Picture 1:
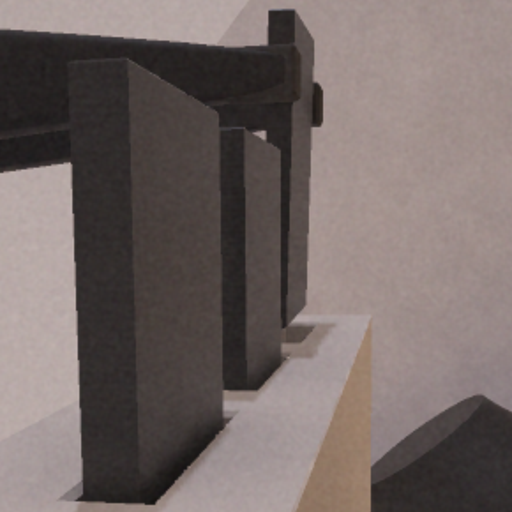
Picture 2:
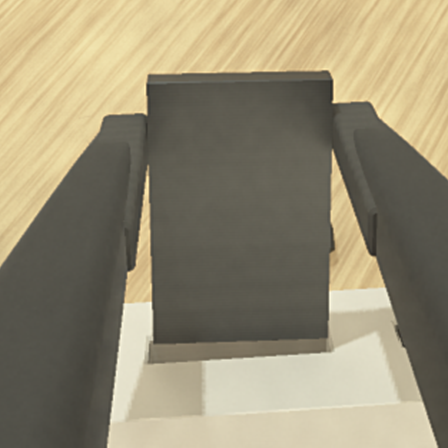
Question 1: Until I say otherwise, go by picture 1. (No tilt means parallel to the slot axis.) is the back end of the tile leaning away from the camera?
no

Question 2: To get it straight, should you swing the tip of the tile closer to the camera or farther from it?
closer

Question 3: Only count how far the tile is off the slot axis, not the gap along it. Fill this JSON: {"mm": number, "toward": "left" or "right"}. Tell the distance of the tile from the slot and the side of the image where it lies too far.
{"mm": 1.0, "toward": "left"}

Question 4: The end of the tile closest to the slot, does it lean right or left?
It leans left.

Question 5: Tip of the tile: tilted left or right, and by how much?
Left by 2°

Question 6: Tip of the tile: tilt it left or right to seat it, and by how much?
Right by 2°
